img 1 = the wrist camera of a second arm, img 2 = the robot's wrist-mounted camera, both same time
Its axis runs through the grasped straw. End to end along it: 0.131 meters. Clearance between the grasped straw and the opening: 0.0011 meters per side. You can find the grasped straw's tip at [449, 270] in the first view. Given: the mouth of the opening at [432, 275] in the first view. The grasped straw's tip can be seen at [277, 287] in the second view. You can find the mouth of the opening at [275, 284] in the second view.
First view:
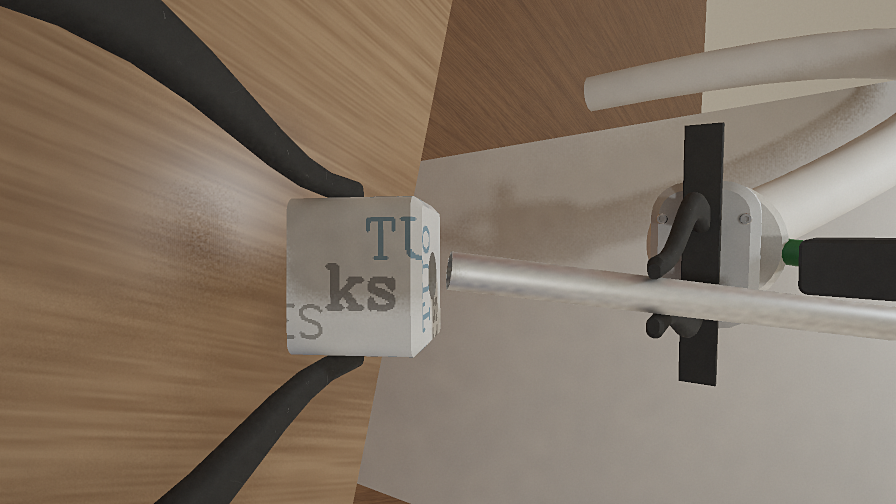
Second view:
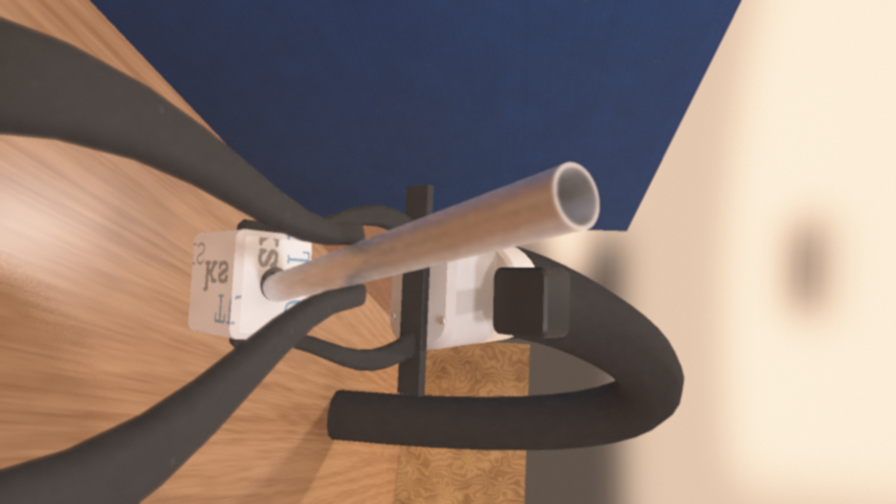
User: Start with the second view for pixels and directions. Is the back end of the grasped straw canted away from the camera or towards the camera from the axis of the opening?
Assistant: towards
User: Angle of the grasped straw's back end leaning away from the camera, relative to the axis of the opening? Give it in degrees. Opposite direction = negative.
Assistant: -16
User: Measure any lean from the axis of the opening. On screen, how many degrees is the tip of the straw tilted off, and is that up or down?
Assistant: 7°, down
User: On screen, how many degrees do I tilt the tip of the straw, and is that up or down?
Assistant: 7°, up
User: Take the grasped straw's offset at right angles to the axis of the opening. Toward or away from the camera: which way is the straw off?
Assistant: Toward the camera
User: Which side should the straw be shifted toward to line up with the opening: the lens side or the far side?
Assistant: the far side
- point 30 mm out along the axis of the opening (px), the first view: [551, 275]
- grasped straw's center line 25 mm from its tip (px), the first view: [542, 281]
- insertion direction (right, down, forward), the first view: [-0.99, 0.01, 0.14]
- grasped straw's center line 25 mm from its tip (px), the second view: [304, 279]
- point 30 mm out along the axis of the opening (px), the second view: [329, 286]
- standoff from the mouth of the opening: 4 mm
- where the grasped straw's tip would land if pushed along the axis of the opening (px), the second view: [271, 287]
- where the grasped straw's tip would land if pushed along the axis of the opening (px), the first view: [433, 270]
